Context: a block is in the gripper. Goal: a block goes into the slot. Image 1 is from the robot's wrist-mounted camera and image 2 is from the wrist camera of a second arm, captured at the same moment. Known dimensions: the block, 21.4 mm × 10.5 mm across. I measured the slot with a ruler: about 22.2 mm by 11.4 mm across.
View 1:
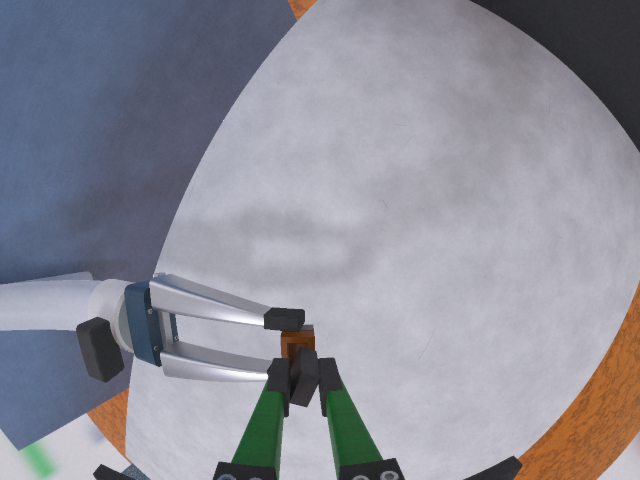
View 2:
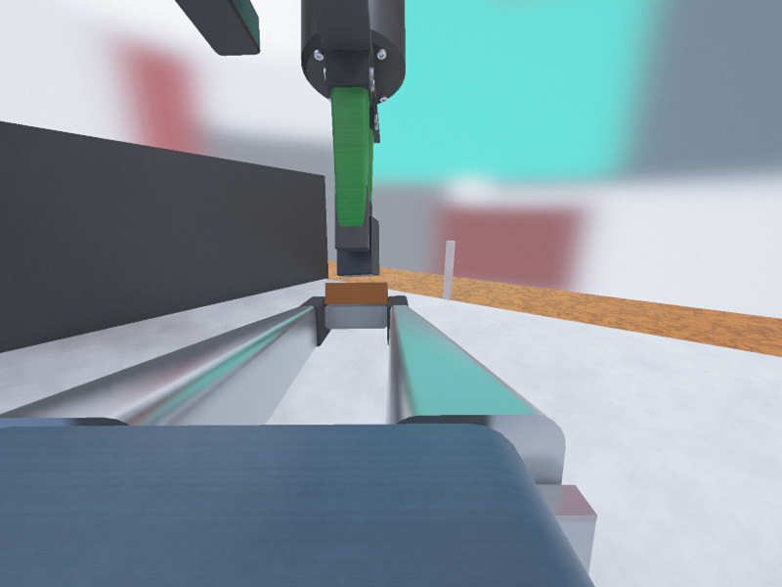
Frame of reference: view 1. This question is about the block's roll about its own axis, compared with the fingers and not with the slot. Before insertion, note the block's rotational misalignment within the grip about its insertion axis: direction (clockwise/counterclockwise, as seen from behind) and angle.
Clockwise, 20°

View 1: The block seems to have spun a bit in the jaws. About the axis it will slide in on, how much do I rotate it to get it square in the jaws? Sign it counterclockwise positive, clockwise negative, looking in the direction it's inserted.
20°

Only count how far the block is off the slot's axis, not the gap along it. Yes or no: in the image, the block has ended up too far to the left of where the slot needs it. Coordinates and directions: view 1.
No

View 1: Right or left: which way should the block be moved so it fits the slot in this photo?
left

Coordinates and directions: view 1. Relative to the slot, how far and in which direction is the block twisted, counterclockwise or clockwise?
It's twisted 20° clockwise.
